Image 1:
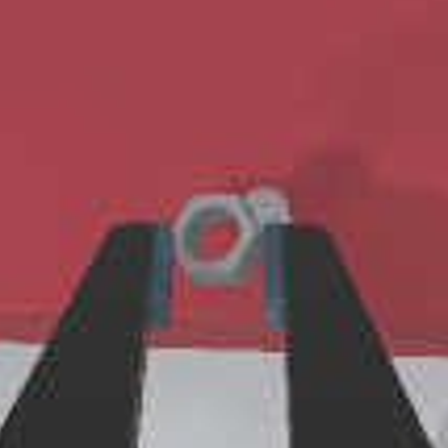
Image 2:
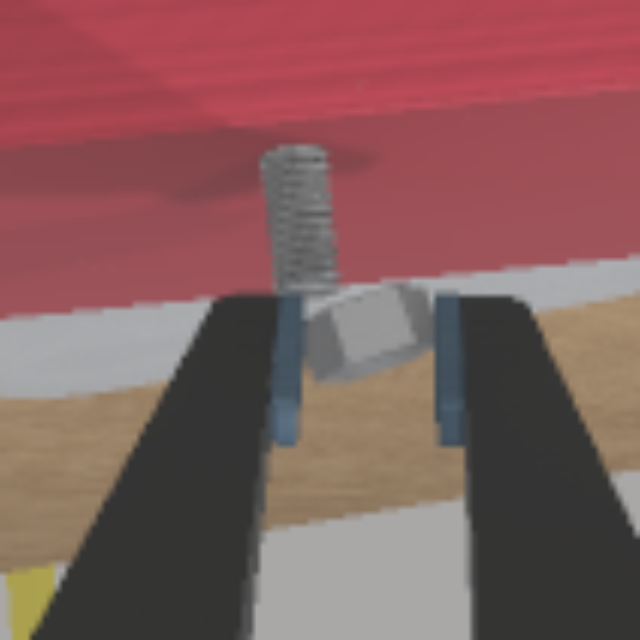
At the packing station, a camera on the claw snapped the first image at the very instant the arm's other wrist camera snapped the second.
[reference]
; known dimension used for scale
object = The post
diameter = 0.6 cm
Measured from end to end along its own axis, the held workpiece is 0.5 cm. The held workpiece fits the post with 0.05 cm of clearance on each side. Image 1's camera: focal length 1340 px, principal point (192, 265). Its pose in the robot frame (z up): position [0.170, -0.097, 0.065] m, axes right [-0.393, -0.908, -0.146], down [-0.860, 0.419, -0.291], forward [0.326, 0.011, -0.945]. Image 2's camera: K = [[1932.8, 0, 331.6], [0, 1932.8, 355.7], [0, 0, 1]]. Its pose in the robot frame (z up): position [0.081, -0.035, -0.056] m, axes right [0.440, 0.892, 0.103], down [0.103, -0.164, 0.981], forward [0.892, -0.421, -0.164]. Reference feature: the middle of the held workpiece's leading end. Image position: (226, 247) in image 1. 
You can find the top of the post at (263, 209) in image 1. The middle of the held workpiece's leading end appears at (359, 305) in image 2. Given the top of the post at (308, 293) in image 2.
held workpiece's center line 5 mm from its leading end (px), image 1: (211, 234)
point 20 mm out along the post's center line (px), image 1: (246, 148)
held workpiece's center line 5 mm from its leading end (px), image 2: (379, 362)
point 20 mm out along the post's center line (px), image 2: (332, 528)
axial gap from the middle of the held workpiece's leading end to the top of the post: 2.5 mm
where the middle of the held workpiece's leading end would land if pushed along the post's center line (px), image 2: (356, 275)
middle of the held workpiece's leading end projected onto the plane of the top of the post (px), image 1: (228, 253)
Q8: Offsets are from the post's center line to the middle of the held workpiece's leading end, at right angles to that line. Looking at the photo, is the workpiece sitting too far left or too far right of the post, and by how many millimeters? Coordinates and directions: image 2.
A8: Too far right, 4.2 mm
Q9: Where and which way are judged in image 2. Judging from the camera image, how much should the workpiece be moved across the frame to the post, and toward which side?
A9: 4.2 mm toward the left
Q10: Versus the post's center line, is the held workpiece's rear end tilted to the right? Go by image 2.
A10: yes
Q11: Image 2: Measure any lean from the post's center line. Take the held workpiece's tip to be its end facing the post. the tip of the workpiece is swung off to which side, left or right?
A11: left
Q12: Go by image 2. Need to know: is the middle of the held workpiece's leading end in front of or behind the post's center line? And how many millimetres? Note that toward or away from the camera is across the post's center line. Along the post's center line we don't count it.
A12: in front, 5.6 mm
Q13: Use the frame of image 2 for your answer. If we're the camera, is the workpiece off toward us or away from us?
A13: toward us
